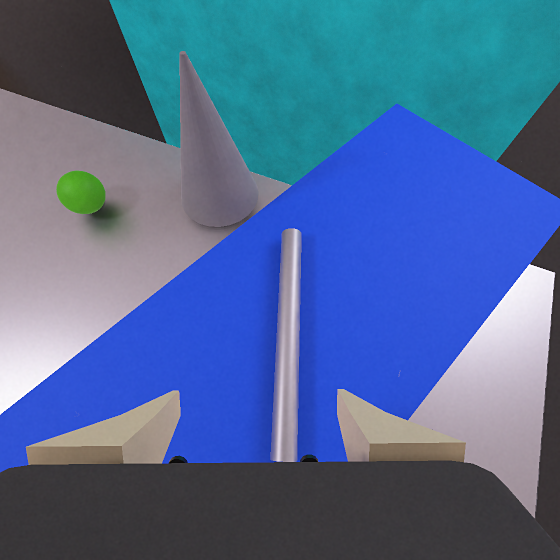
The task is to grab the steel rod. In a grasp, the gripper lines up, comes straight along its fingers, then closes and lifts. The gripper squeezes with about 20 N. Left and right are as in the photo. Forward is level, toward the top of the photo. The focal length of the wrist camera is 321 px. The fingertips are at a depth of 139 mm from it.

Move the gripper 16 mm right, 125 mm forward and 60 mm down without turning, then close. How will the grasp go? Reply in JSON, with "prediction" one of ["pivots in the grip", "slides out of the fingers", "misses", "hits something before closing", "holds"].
{"prediction": "misses"}
